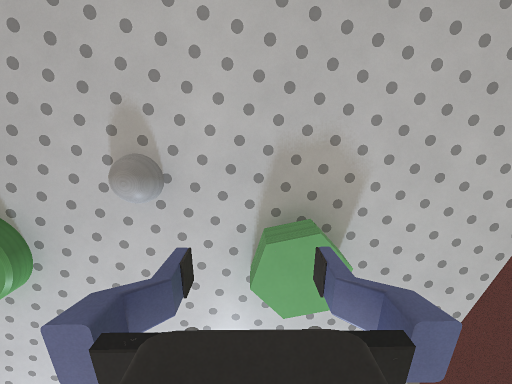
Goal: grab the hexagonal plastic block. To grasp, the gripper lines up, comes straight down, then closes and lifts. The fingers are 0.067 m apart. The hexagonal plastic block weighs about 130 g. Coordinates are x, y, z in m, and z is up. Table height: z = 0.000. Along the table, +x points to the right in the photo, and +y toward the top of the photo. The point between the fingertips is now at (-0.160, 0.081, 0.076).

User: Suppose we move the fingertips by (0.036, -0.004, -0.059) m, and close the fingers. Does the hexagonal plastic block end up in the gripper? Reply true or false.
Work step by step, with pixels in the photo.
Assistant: Open fingertips: (256, 224) and (336, 224)
Their height above the table: 0.017 m
Way in: clear.
The fingers overlap it by 0.012 m from their tips.
They meet a corner or a slope.
That's too steep for friction to hold.
Answer: false
